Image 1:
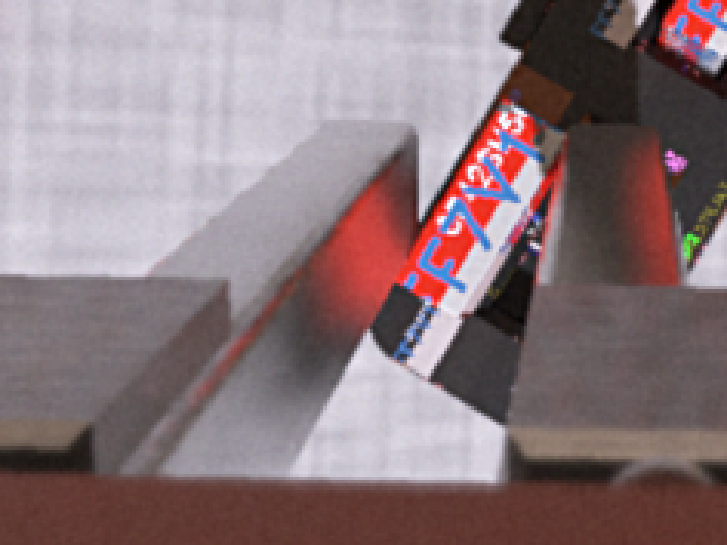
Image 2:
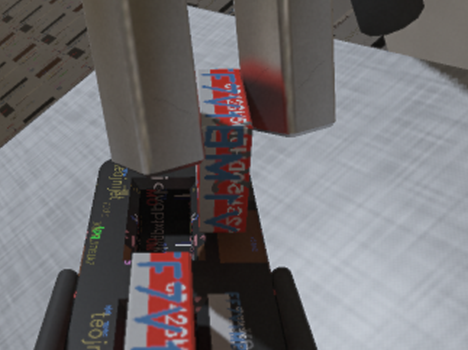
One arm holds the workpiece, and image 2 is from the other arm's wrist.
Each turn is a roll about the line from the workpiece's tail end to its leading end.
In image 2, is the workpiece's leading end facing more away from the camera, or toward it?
away
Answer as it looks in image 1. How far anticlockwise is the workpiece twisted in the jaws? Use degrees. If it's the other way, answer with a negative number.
-30
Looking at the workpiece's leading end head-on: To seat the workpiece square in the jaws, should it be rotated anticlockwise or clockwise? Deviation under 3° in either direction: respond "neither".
clockwise
